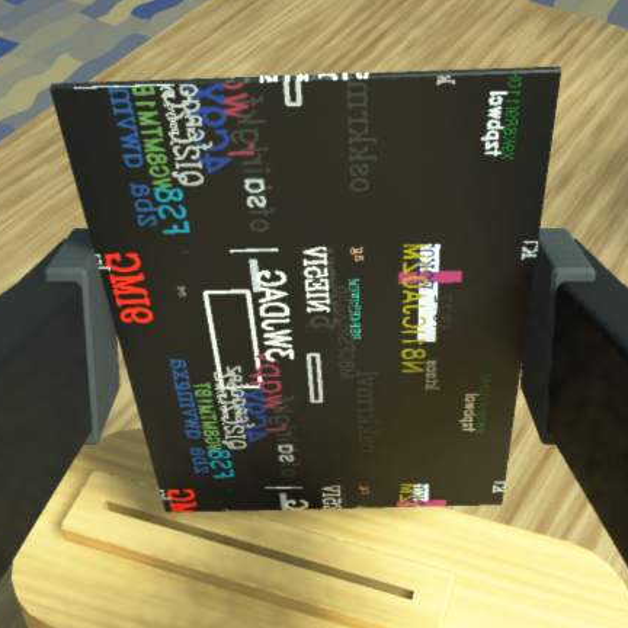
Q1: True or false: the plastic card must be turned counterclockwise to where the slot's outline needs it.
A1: False

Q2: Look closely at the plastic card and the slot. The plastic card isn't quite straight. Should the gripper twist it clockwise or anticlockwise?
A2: clockwise

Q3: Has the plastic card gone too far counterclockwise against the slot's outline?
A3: Yes

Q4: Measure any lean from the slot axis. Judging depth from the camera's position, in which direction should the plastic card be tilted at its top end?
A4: Away from the camera's position

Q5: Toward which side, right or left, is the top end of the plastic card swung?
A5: left

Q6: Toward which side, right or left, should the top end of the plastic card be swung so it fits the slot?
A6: right

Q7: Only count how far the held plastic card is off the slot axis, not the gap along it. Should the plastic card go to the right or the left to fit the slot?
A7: It should go to the left.
